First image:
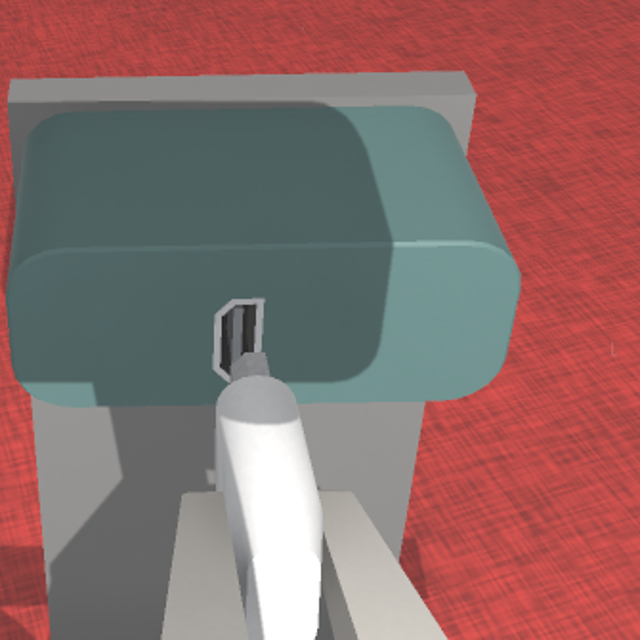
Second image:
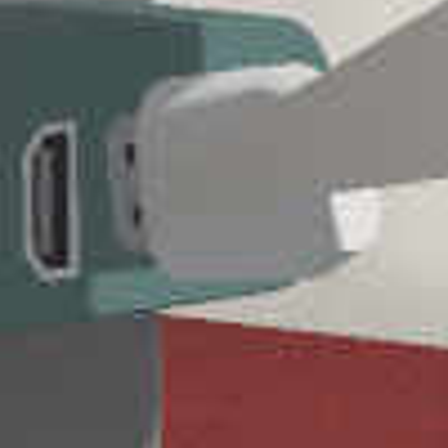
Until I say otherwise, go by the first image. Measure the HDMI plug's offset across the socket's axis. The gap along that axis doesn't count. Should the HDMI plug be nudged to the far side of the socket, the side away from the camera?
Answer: Yes
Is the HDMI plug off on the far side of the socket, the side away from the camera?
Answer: No
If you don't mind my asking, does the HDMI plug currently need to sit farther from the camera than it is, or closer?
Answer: farther
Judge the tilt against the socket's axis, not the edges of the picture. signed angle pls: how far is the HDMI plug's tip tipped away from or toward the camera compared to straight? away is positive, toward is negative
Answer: +8°
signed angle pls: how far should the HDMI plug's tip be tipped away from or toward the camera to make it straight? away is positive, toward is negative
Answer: -8°
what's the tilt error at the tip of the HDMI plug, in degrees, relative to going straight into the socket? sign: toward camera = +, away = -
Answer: -8°
